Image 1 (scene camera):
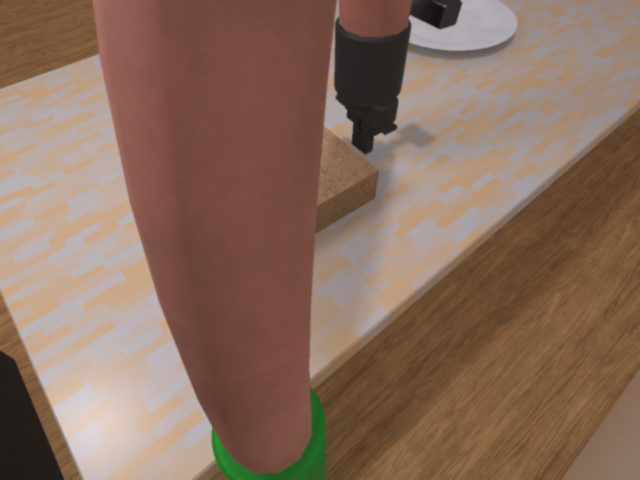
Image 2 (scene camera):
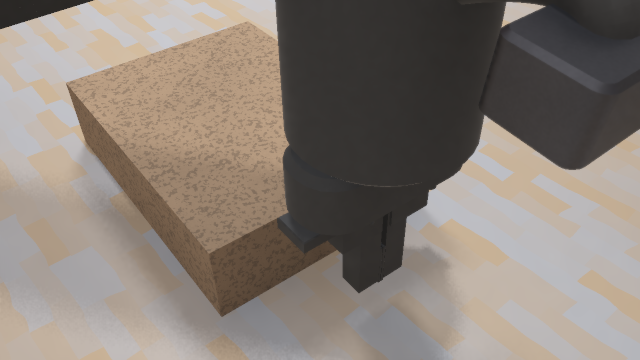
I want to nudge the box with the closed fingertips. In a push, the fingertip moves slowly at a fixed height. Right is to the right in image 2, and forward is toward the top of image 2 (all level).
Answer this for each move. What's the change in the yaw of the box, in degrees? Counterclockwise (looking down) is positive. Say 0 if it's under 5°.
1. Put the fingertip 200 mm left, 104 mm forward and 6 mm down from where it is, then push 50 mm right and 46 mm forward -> -23
